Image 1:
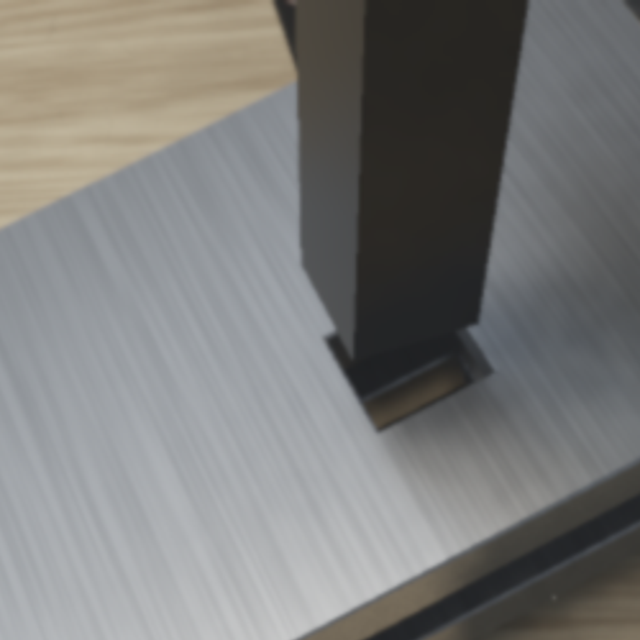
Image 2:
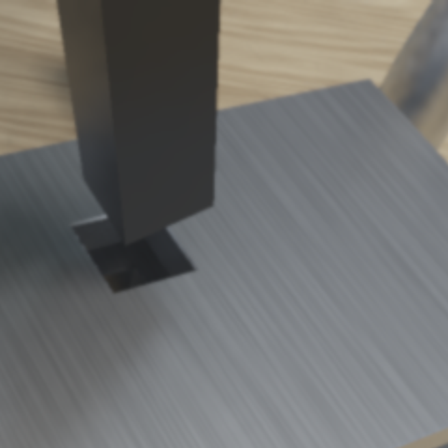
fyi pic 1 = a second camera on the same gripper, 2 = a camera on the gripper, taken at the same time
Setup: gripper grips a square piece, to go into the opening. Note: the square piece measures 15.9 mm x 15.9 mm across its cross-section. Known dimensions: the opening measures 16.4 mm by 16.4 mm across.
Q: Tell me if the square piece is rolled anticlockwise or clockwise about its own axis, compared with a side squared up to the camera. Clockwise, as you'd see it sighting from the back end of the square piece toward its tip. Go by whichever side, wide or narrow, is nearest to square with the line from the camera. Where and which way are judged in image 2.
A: anticlockwise

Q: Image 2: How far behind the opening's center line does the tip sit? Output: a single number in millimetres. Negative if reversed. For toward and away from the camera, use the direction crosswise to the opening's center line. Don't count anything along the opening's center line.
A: 0

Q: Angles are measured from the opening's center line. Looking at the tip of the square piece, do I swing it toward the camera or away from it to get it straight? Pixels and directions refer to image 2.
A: Toward

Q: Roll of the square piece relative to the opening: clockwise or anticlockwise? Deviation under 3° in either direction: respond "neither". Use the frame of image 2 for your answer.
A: neither

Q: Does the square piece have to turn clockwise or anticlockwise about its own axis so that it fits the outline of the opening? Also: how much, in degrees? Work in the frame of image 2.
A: 1° anticlockwise

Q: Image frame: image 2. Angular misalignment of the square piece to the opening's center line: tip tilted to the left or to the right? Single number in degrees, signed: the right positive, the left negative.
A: 13

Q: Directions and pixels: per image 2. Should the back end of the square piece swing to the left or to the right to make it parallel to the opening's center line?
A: right
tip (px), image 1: (389, 294)
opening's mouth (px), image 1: (408, 353)
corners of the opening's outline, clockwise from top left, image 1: (324, 338), (437, 280), (495, 370), (377, 431)
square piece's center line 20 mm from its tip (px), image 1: (398, 154)
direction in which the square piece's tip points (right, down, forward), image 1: [-0.10, 0.50, 0.86]
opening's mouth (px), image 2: (133, 246)
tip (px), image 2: (147, 192)
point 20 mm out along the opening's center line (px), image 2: (158, 155)
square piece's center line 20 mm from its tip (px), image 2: (141, 96)
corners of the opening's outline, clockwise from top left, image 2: (71, 225), (151, 205), (196, 269), (114, 292)
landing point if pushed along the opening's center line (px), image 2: (133, 246)
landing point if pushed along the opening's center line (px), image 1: (408, 355)
